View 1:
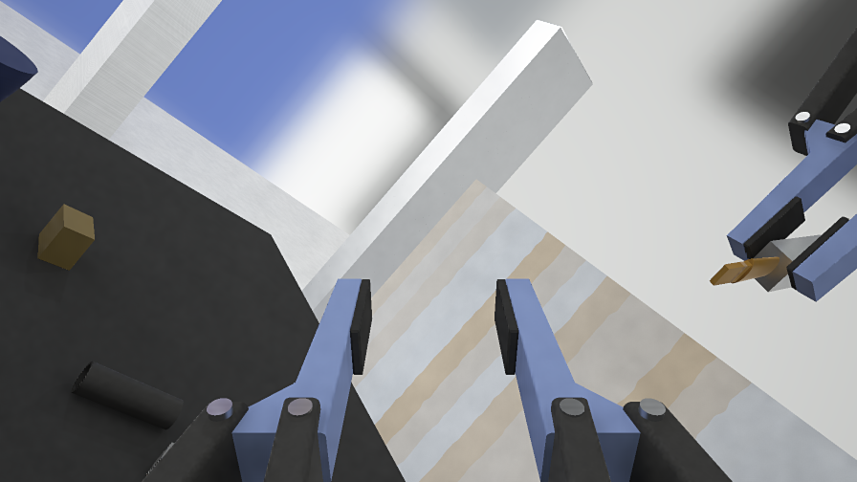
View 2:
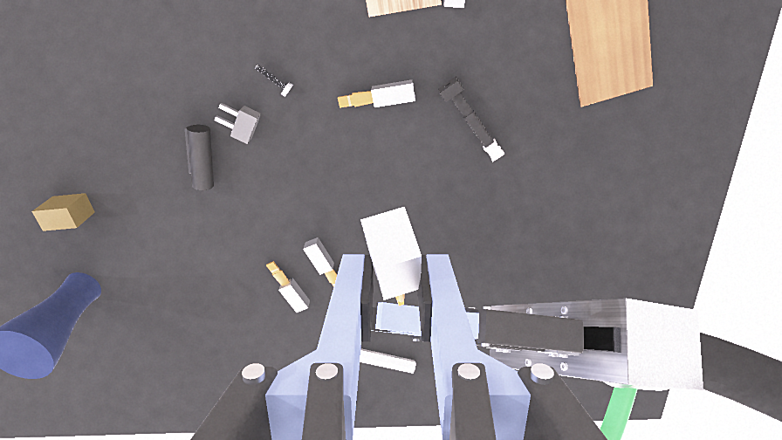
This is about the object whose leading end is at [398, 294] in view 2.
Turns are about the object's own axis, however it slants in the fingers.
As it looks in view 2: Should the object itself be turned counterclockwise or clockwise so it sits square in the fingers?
clockwise
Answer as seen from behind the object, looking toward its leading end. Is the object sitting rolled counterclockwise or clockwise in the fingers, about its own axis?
counterclockwise
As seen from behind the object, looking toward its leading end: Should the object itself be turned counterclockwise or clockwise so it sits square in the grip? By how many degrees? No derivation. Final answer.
17 degrees clockwise
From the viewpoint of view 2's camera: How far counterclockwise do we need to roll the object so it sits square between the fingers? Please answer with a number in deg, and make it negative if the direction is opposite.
-17
